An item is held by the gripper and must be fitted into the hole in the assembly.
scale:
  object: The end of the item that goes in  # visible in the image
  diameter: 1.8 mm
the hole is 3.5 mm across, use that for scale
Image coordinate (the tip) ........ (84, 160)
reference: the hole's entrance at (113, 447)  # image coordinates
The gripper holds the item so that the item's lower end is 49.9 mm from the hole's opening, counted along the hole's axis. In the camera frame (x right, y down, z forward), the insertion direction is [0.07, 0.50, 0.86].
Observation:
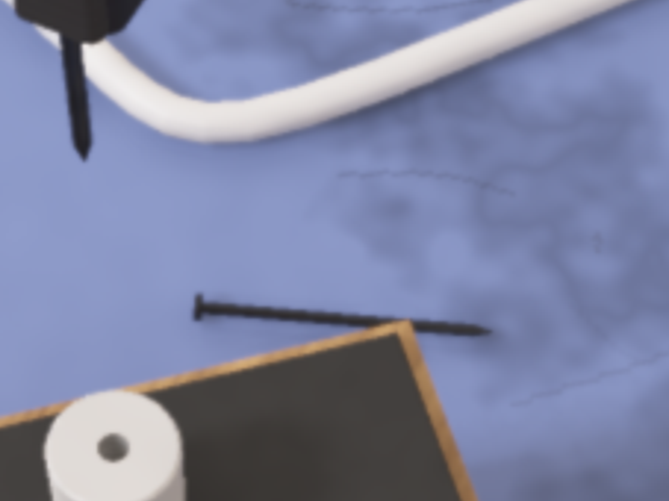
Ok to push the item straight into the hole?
Yes. It's lined up and straight, so push it straight in.
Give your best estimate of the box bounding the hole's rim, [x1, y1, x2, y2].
[96, 433, 129, 462]
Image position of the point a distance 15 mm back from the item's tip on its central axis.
(71, 46)
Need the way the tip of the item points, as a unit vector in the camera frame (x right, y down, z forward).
[0.07, 0.50, 0.86]
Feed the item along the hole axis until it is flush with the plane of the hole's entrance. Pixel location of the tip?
(116, 442)
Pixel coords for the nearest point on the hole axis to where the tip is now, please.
(80, 166)
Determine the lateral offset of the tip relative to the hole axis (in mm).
0.7 mm
